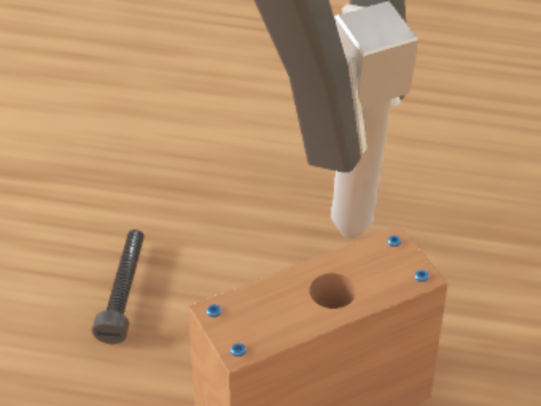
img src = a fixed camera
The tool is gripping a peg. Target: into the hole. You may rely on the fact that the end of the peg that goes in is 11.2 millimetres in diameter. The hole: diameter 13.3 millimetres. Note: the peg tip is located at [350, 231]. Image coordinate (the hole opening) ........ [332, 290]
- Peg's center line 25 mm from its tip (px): [358, 170]
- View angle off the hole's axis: 41.2 deg
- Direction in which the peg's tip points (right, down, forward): [-0.08, 0.63, 0.77]
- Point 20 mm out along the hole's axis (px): [335, 242]
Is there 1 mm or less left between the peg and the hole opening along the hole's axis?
No
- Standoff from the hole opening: 26 mm
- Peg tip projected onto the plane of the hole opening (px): [346, 295]
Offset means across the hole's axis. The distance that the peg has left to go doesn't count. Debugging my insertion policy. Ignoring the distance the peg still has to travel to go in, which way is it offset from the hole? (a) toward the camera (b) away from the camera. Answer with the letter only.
a
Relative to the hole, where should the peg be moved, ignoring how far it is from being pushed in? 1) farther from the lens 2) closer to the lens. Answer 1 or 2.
1
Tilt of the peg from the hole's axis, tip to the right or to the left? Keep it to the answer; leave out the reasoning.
Left
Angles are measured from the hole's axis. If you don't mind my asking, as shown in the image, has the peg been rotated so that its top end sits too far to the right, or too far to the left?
Its top end sits 2.2° too far to the right.
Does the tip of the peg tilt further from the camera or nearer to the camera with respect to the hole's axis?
Further
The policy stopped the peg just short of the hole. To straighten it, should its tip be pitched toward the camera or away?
Its tip should be pitched toward the camera.
